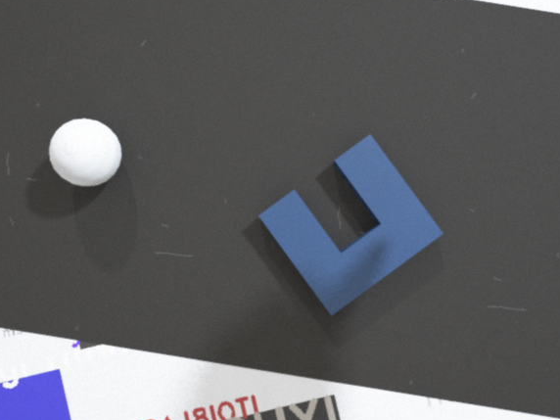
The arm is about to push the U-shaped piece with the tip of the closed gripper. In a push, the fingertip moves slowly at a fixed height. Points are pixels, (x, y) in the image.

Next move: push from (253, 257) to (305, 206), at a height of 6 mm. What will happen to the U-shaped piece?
It slides, and turns clockwise by about 25° (seen from above).
